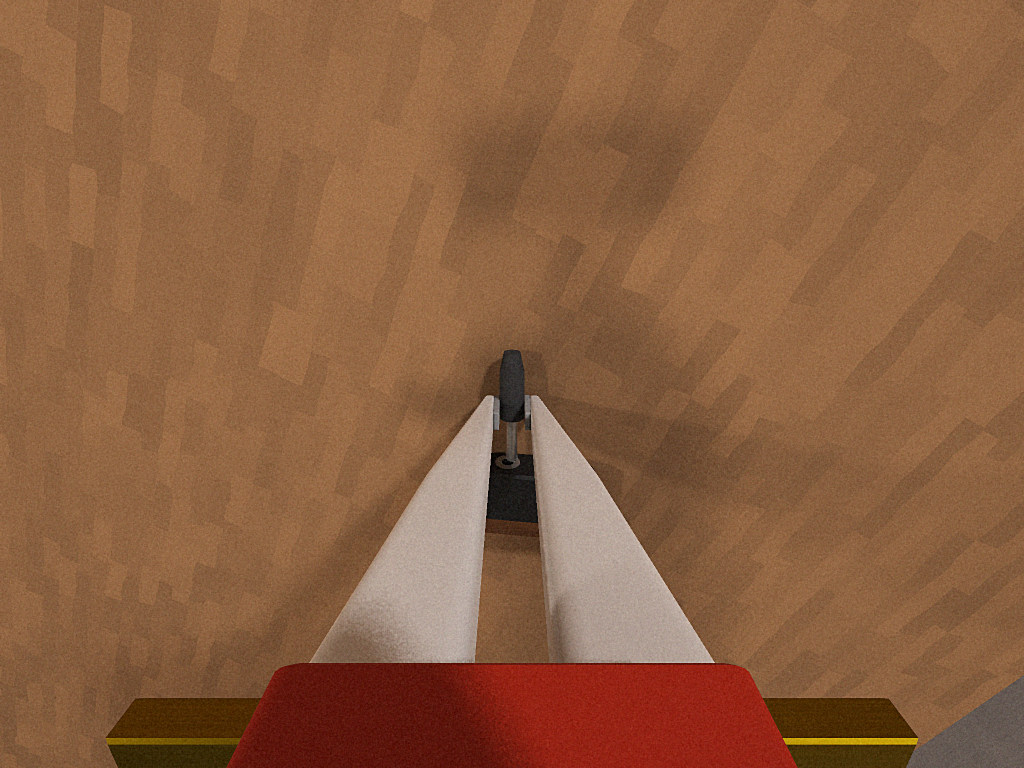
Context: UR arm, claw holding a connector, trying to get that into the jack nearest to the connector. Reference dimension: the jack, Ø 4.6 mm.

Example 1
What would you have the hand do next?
Tilt the connector's rear end 3° toward the viewer, pivoting on its tip. Shift the connector 2 mm to the left and 1 mm away from the viewer. Then slide it straight in.
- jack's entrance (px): [507, 461]
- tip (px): [512, 460]
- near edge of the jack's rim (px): [507, 465]
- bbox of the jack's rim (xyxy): [501, 458, 513, 465]
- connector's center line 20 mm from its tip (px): [512, 412]
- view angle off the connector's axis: 60°
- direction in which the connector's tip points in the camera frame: [0.00, 0.93, 0.36]
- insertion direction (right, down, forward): [-0.02, 0.92, 0.40]
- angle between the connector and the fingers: 90°
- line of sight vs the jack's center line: 57°
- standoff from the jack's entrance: 1 mm
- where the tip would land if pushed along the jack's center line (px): [511, 463]
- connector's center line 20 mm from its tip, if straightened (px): [513, 413]
